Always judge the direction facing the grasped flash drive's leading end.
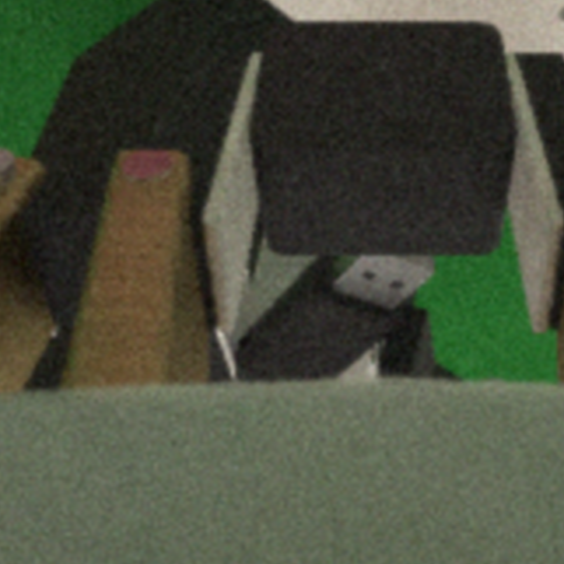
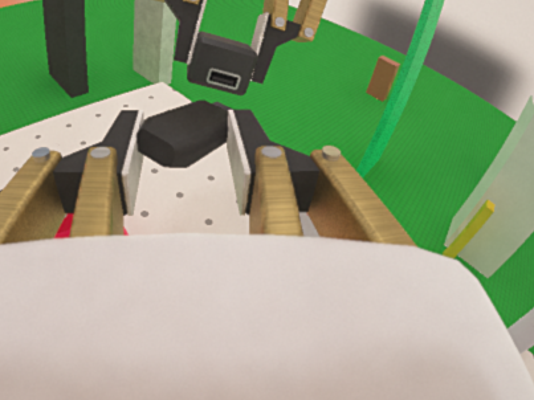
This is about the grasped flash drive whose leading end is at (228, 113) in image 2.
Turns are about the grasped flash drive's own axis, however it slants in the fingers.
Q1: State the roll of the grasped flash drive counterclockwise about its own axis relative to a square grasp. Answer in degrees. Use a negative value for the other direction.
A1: 19.0
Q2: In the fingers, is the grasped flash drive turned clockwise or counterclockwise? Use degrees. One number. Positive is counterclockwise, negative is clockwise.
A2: 19.0
